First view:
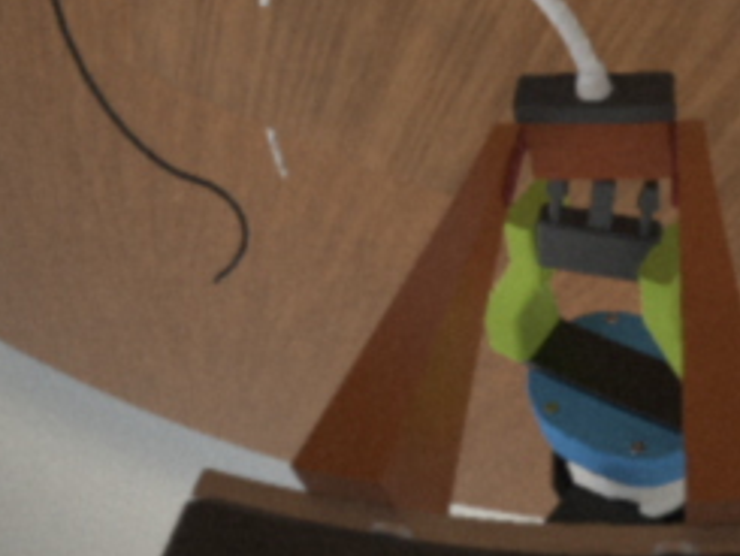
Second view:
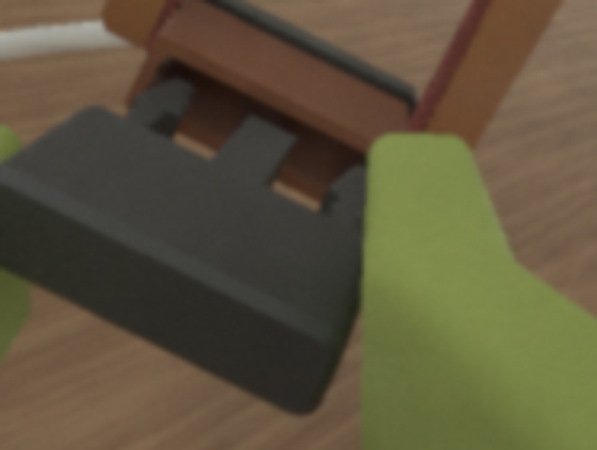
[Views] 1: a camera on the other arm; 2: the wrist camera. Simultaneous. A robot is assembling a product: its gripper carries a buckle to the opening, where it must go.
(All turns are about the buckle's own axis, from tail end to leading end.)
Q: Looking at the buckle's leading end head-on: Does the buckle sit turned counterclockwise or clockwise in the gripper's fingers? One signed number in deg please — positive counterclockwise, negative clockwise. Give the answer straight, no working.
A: 22

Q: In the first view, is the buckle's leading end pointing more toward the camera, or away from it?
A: Toward
